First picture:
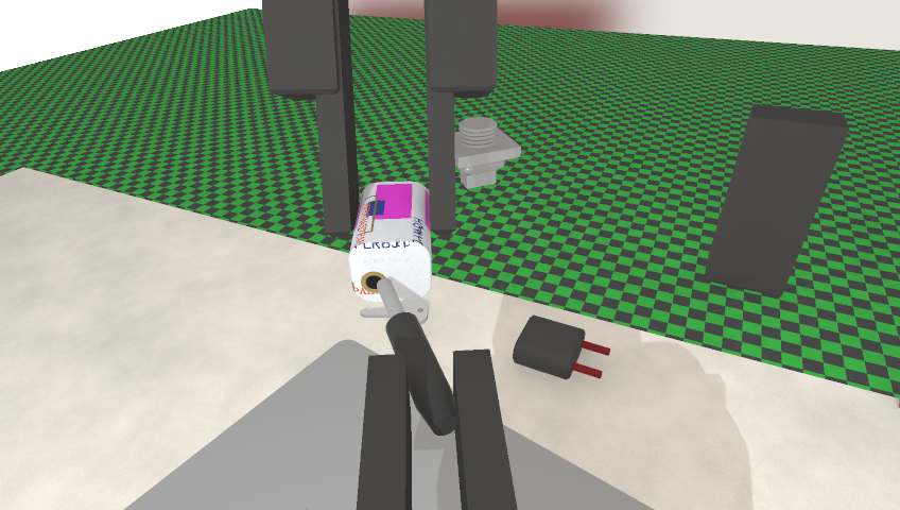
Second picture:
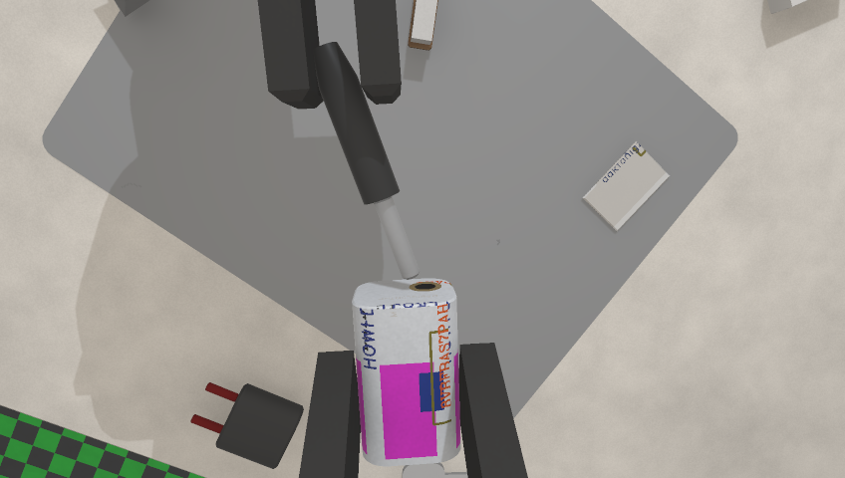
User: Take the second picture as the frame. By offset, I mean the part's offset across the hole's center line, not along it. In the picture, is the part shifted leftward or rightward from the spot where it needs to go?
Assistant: It's shifted leftward.
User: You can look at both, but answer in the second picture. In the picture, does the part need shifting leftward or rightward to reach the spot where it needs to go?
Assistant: It needs shifting rightward.
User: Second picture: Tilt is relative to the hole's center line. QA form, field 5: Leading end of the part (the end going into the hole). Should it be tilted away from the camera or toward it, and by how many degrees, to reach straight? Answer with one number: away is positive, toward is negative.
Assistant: -2°
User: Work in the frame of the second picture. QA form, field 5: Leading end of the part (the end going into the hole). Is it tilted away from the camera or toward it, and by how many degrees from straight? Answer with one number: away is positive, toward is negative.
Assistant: 2°
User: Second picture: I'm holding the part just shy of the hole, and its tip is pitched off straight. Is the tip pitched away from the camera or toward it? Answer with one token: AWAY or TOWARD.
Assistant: AWAY
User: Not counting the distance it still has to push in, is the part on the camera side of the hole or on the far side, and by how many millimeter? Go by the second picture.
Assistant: On the camera side, 1.7 mm.
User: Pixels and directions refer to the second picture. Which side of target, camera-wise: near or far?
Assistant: Near.
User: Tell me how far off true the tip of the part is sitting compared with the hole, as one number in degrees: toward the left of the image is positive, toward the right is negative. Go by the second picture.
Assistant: -17°
